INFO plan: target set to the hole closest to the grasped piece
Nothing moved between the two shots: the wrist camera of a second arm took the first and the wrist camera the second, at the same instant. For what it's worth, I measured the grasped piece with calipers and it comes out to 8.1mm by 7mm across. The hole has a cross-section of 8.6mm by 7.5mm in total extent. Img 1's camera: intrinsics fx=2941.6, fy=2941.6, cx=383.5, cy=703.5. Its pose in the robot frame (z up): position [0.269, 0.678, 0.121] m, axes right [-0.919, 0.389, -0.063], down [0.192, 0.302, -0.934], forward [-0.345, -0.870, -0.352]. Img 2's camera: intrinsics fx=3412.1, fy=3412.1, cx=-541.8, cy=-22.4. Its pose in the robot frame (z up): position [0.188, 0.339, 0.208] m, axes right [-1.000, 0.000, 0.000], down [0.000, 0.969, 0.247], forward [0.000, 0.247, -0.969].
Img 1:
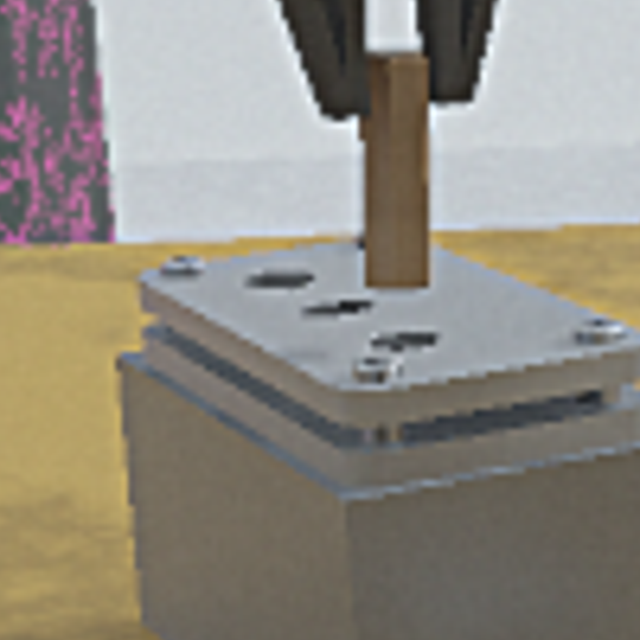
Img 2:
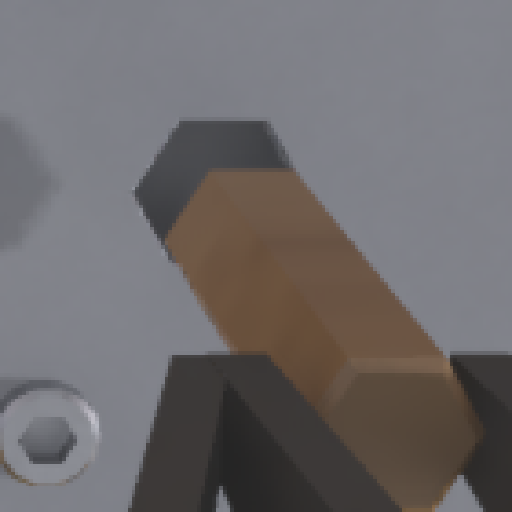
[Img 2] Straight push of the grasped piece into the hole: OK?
Yes. It's lined up and straight, so guide it straight in.
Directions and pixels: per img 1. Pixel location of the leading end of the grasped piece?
(399, 285)
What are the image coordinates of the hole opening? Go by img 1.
(402, 340)
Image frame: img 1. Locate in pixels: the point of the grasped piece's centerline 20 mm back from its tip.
(394, 97)
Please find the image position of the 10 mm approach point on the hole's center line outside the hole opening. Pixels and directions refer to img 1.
(397, 249)
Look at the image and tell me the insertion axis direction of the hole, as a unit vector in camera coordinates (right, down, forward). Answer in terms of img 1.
[0.06, 0.93, 0.35]
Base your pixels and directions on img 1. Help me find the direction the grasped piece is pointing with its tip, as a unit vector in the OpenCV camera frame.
[0.03, 0.93, 0.36]
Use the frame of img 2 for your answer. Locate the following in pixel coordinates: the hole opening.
(219, 193)
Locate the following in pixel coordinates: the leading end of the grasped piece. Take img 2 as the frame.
(244, 235)
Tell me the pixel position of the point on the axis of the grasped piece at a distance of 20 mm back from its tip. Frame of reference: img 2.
(362, 396)
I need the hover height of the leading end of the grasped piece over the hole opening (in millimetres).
6 mm
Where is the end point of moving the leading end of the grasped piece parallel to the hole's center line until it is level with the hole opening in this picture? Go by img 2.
(217, 196)
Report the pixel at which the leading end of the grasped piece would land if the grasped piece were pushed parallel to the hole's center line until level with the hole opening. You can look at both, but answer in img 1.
(402, 341)
